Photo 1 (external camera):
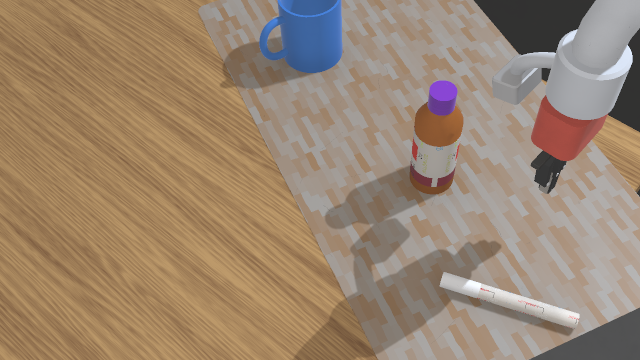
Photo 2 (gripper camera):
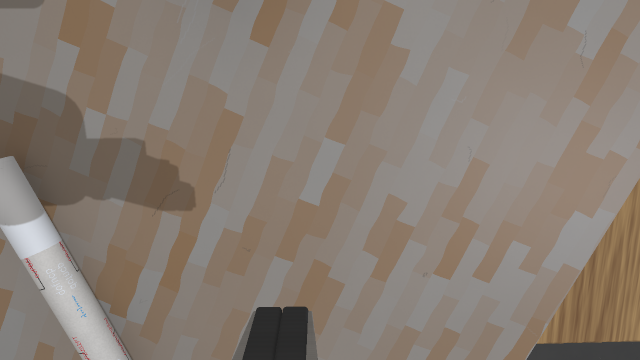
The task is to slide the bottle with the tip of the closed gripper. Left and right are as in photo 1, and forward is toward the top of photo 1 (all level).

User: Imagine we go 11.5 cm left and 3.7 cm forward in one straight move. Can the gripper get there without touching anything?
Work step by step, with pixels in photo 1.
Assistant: Path of the gripper's tip: (546, 187) to (431, 160)
Height above the table: 7.3 cm to 7.3 cm
After 10.3 cm, a finger hits the bottle at (457, 132).
Answer: No
